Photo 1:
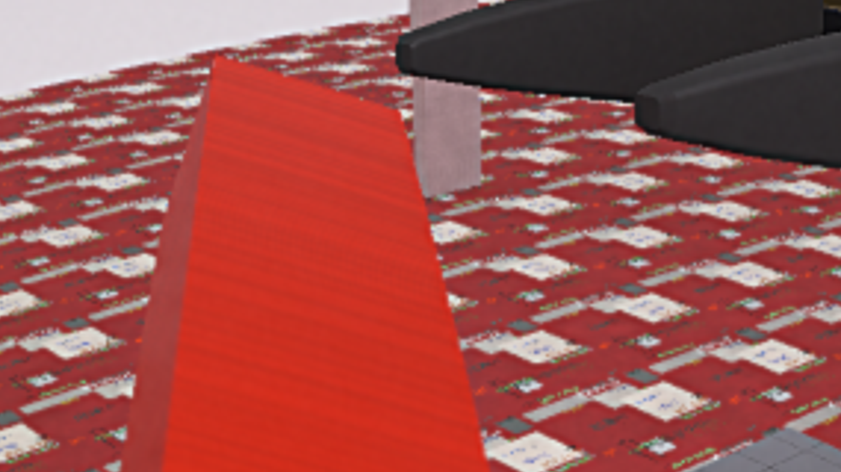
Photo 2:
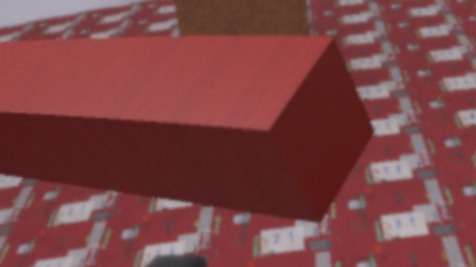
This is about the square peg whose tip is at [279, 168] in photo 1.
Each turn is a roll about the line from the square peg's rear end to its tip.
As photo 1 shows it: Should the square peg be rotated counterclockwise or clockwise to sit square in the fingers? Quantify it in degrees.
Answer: 18 degrees counterclockwise

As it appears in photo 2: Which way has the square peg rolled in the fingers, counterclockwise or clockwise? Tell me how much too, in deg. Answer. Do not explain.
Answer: 18 degrees counterclockwise

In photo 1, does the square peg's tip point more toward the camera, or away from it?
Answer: away

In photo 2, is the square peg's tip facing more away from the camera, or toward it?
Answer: toward
